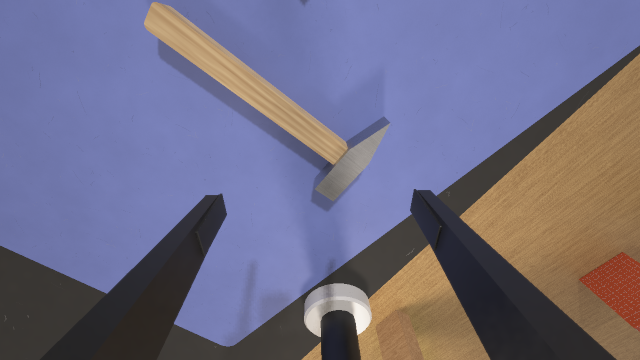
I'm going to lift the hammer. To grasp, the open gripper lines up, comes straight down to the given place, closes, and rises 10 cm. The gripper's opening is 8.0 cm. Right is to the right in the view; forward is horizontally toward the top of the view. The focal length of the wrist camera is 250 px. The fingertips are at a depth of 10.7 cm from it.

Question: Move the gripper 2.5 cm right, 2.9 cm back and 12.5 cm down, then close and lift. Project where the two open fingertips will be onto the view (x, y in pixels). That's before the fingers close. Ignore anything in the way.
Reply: (300, 155) and (386, 154)

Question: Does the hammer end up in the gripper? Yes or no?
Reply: Yes
